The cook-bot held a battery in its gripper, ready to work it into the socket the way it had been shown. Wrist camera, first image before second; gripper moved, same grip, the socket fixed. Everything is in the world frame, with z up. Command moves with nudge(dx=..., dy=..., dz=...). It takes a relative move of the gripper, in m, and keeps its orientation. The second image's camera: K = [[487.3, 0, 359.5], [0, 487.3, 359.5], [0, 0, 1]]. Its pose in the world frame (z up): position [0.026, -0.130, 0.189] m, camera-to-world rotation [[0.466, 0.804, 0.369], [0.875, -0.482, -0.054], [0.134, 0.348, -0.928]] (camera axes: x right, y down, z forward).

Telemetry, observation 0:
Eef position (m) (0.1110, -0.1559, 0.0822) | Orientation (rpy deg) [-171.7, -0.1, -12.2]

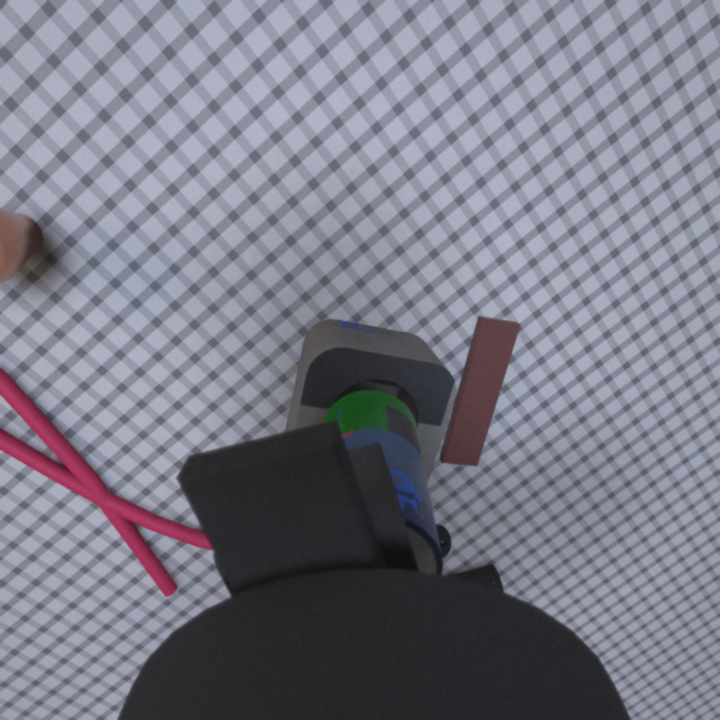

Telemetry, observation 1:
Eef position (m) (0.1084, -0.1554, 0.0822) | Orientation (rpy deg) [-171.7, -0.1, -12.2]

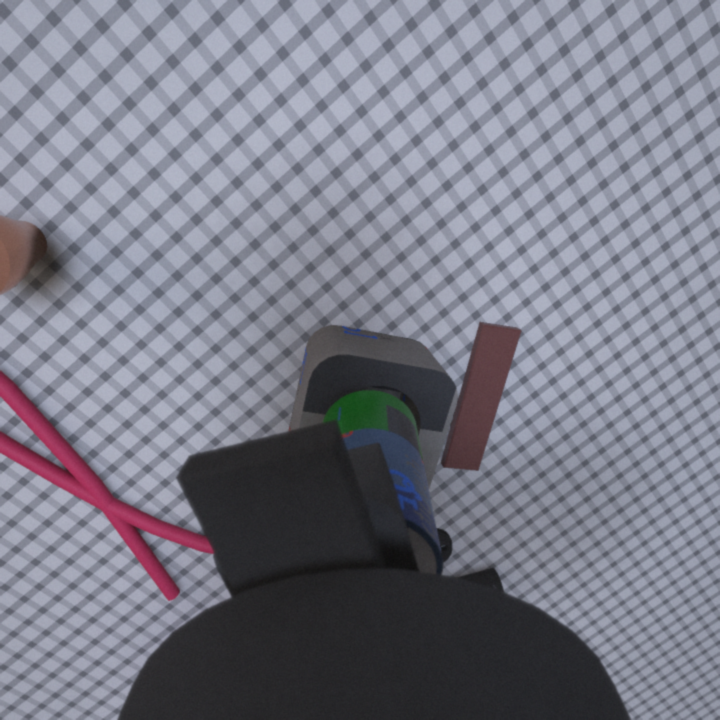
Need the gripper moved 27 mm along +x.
nudge(dx=0.0270, dy=0.0000, dz=0.0000)
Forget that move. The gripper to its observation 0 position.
nudge(dx=0.0026, dy=-0.0005, dz=0.0000)
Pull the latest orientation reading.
[-171.7, -0.1, -12.2]
